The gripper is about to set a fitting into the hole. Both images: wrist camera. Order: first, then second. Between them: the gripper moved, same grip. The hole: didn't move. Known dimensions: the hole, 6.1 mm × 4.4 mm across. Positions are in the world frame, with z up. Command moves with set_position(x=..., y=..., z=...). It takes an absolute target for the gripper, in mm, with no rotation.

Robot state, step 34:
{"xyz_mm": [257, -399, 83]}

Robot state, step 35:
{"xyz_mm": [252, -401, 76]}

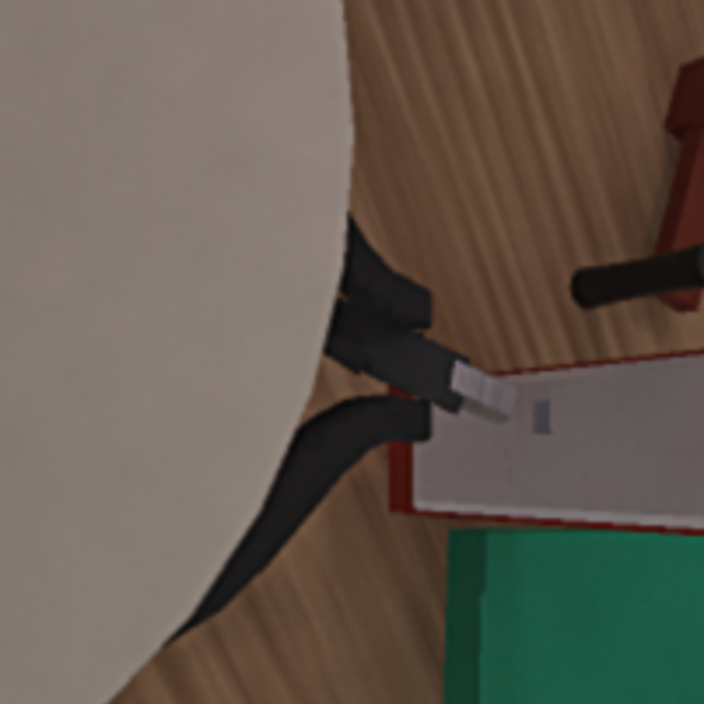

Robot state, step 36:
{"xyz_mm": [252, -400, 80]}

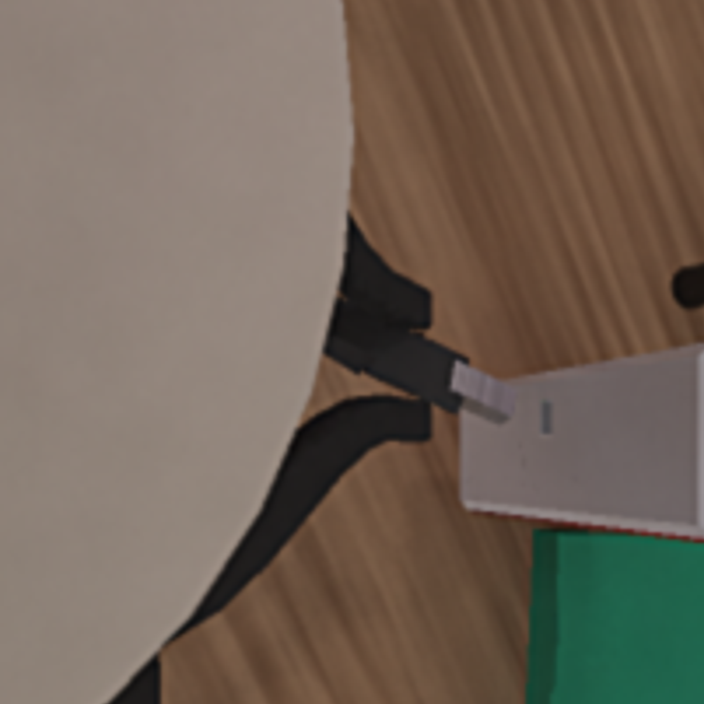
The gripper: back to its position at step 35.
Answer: set_position(x=252, y=-401, z=76)
